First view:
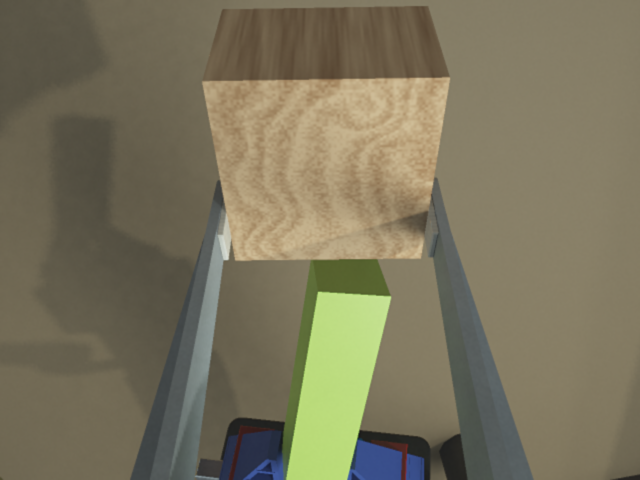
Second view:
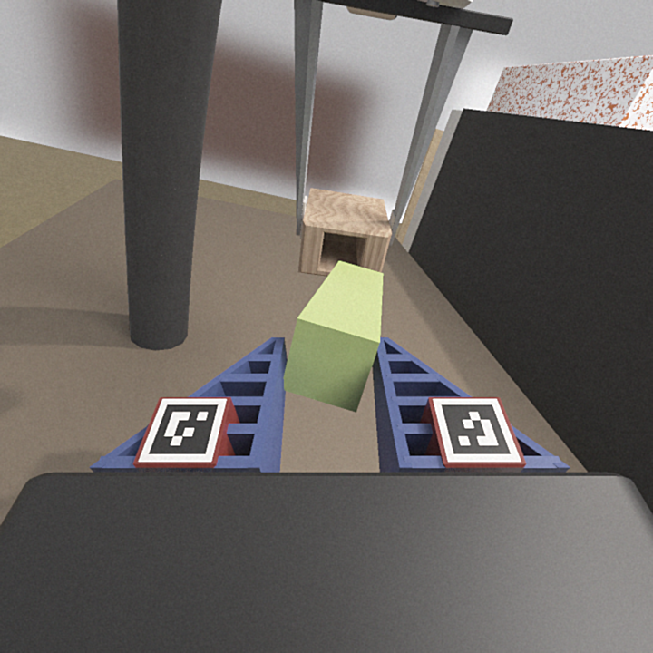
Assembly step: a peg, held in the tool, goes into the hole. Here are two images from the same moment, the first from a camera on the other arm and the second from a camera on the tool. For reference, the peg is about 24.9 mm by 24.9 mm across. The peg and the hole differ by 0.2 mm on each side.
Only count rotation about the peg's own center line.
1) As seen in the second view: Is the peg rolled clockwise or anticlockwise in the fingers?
clockwise
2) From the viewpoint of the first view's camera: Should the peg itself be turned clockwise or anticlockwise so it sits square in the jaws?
clockwise
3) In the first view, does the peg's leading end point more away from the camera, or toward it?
toward
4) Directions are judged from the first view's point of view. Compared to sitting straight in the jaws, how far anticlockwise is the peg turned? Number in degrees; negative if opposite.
14
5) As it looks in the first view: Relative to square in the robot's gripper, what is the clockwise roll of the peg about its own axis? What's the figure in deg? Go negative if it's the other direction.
-14
